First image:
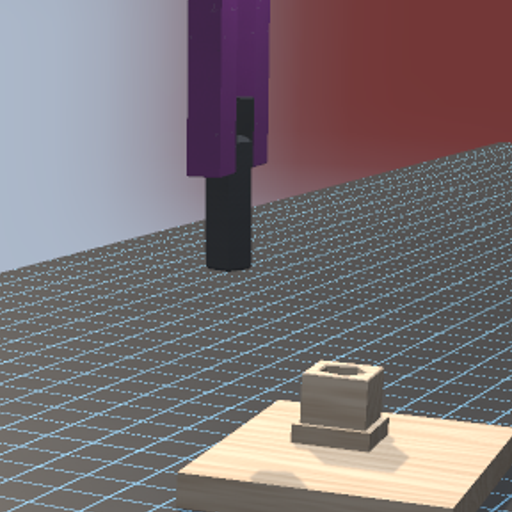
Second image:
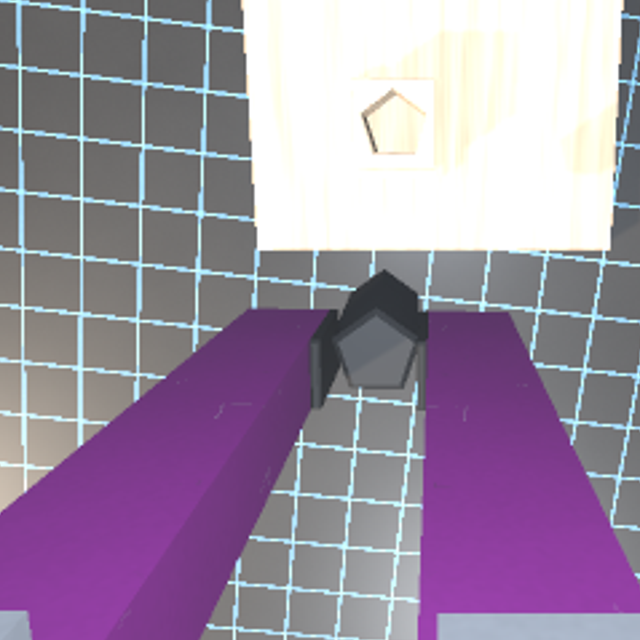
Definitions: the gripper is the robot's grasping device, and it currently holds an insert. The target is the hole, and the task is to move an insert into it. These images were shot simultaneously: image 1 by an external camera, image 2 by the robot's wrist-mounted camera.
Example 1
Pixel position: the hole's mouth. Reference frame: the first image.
[343, 369]

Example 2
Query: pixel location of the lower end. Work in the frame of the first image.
[229, 267]

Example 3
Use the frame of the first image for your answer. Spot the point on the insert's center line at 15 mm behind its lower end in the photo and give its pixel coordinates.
[228, 219]

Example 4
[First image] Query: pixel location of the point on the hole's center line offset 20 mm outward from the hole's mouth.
[347, 304]

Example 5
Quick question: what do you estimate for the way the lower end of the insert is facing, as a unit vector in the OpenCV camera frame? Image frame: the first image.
[0.00, 0.97, 0.24]

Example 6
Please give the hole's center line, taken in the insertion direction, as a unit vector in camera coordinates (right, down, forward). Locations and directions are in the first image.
[-0.05, 0.97, 0.22]

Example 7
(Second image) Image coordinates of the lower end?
[384, 302]

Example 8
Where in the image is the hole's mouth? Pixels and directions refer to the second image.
[393, 123]

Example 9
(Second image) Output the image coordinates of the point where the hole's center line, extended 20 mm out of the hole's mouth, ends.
[388, 116]

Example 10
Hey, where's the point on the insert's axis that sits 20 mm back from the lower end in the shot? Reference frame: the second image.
[381, 325]

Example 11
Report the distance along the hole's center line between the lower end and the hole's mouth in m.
0.0272 m

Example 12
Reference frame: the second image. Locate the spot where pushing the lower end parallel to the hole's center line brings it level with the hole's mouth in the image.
[392, 284]

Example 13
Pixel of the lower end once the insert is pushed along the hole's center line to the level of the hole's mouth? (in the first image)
[225, 355]

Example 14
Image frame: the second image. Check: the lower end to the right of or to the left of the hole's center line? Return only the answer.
left

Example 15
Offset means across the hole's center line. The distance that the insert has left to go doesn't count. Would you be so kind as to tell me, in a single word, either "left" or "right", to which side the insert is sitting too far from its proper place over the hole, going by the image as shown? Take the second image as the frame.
left

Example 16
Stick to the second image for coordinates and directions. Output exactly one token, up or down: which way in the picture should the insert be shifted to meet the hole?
up

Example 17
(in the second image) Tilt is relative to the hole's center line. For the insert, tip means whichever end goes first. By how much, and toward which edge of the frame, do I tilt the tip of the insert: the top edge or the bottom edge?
2.0° toward the bottom edge

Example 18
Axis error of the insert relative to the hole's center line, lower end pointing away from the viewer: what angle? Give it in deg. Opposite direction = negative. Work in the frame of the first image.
1.3
